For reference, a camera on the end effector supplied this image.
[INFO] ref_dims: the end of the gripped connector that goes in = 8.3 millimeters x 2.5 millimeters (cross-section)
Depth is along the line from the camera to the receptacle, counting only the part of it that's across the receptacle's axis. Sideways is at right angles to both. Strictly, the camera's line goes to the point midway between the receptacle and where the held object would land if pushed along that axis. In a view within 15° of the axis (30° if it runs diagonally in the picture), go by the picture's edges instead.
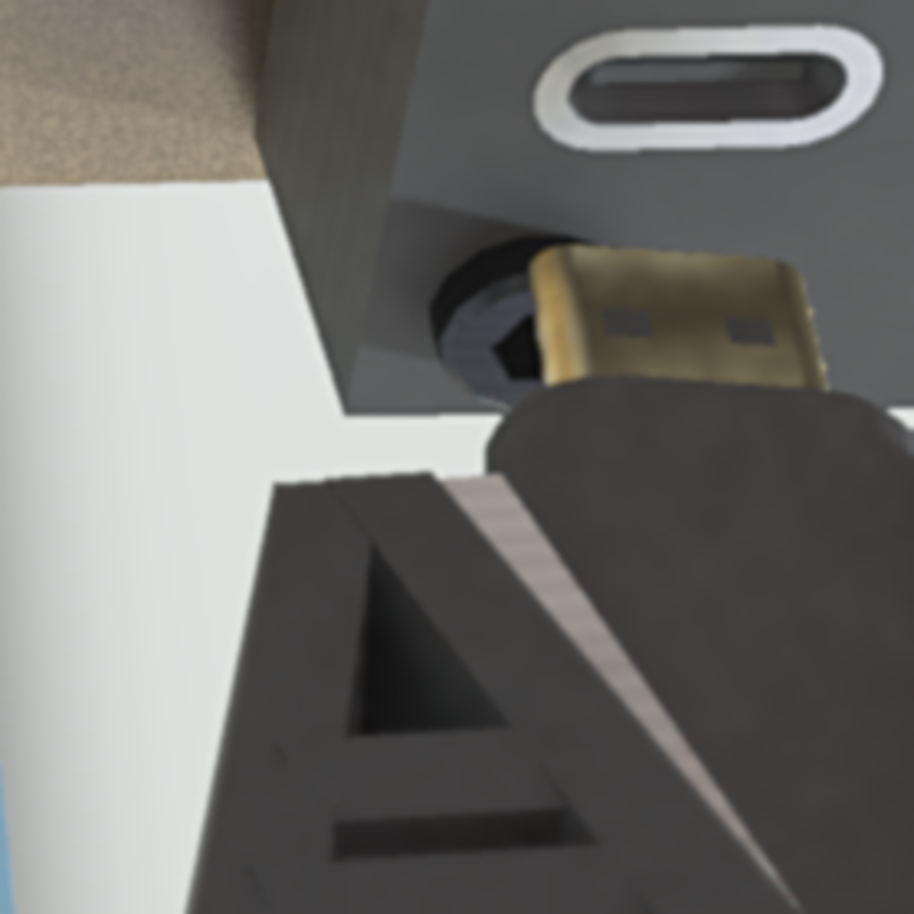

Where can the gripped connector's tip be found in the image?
(663, 271)

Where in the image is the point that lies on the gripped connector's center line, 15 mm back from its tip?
(741, 670)

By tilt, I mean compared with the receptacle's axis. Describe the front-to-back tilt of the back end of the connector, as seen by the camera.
Leaning away from the camera

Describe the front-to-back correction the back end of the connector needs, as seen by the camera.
Leaning toward the camera

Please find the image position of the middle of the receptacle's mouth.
(706, 88)

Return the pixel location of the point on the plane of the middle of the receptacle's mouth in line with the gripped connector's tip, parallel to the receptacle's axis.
(626, 188)

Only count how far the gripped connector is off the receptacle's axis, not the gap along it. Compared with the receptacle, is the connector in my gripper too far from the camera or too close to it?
It's too far from the camera.

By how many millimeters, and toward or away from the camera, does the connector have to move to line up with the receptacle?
3.1 mm toward the camera.

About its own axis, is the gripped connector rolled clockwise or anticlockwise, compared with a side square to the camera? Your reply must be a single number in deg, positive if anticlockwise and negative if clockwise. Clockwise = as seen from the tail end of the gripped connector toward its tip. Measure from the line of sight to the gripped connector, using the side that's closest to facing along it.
-18

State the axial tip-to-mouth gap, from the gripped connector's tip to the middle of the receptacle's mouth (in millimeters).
3.9 mm

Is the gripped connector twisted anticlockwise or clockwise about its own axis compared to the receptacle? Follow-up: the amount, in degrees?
anticlockwise, 1°
